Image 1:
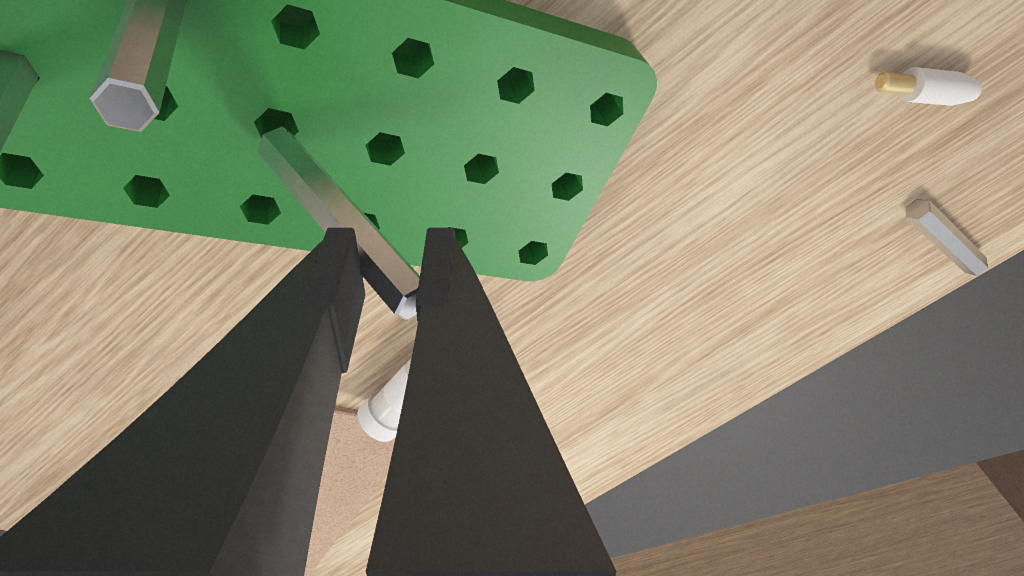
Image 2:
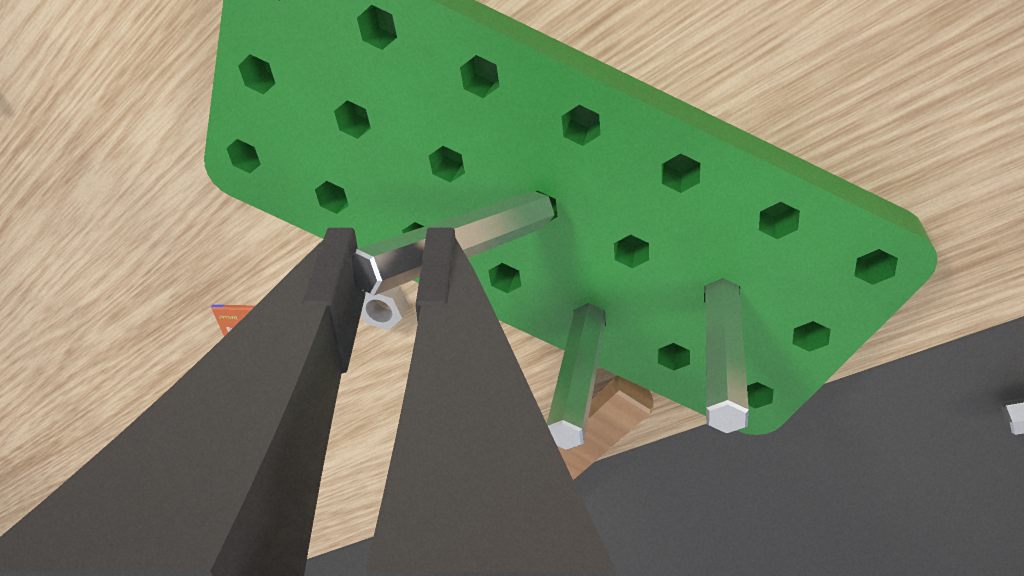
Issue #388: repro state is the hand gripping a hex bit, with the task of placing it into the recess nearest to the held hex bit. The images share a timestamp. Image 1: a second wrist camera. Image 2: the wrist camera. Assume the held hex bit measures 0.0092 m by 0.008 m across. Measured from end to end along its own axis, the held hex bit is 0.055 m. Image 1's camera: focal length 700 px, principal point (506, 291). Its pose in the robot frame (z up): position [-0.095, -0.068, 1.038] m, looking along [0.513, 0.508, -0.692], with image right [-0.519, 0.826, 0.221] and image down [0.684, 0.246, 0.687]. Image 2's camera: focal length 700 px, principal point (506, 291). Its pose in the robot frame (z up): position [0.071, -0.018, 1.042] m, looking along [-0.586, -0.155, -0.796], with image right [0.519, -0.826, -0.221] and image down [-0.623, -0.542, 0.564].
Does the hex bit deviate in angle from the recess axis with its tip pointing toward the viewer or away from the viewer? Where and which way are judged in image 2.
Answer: away

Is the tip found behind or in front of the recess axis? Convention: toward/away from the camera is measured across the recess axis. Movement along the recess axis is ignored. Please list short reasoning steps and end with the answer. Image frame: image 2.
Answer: Image 2: tip at (540, 208), recess at (539, 208)
Image 1: tip at (274, 142), recess at (276, 126)
Let g be the gap along the axis, d the offset away from image 2's camera, and s the offset to the right in image 2
s ≈ 0.2 mm
In image 2 it looks 0.1 mm out along the axis: 0.5 g + 0.87 d = 0.1
In image 1 it looks 3.5 mm out along the axis: 0.51 g - 0.86 d - 0.06 s = 3.5
Solving: g = 3.6 mm, d = -2.0 mm
=> in front

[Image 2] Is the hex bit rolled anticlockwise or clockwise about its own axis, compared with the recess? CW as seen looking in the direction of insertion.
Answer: anticlockwise

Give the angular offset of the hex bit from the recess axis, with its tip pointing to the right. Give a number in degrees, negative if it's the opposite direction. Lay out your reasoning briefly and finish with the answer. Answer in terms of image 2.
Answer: Tip at (540, 208)
50 mm back along its center line: (382, 266)
If it were straight, that would be at (490, 336)
The difference has a component of 128.1 px to the left
At about 5.37 px/mm, that's 128.1 / 5.37 = 23.9 mm
Its rear end leans asin(23.9 / 50) = 29° that way, so its tip points to the right
=> 29
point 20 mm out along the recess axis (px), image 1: (276, 177)
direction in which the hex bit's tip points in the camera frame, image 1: [-0.63, -0.65, 0.42]
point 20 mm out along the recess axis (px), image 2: (523, 250)
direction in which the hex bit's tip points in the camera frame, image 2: [0.63, -0.30, 0.71]
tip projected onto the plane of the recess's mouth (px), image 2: (543, 202)
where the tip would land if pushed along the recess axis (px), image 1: (275, 134)

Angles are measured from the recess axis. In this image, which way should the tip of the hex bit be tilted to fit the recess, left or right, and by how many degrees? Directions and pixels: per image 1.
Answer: Right, 28 degrees

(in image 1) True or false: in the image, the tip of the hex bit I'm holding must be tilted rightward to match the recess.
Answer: True

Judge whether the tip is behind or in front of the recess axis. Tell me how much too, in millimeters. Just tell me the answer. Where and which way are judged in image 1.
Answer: behind, 2.0 mm
